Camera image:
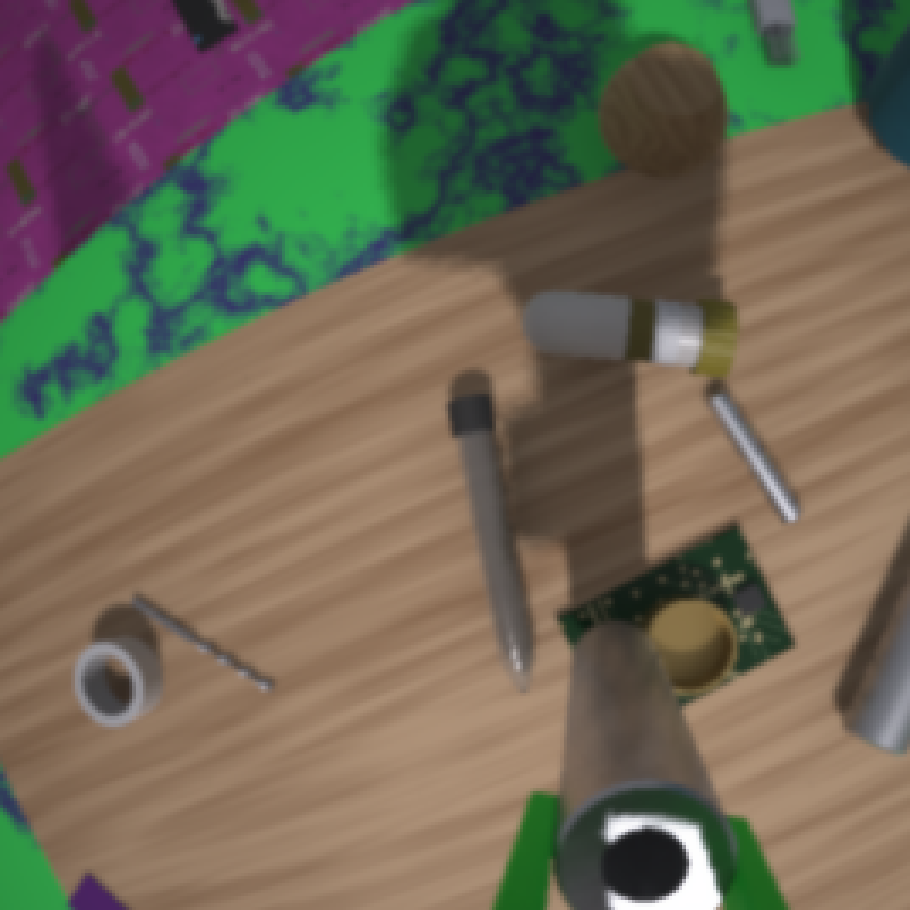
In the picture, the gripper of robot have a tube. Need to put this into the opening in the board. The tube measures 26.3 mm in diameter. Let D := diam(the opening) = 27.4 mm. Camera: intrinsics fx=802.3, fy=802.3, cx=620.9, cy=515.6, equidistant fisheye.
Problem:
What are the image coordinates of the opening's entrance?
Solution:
(690, 647)

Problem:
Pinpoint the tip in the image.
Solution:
(615, 664)

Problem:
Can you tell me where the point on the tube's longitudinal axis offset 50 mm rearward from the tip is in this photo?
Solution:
(622, 710)

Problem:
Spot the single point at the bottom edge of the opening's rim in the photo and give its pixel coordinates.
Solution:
(690, 690)

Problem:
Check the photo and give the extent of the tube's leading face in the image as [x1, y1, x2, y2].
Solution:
[571, 621, 659, 706]

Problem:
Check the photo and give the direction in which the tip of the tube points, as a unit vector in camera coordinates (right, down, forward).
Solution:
[-0.04, -0.04, 1.00]

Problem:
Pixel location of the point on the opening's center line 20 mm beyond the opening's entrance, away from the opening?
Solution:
(703, 658)

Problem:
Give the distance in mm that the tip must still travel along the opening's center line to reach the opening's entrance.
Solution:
Can't tell exactly from nearly end-on: probably 0 to 20 mm. A look from the side would help.

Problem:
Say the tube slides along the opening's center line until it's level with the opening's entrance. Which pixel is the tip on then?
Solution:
(613, 659)

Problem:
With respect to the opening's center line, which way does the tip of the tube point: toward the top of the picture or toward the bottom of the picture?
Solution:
Up

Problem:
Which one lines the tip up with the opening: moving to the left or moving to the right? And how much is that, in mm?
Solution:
Right, 24.4 mm

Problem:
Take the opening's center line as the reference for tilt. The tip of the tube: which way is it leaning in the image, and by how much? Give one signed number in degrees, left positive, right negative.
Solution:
-4°

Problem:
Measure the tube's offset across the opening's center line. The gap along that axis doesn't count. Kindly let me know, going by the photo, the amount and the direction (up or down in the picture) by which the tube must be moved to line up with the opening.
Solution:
Up, 3.1 mm
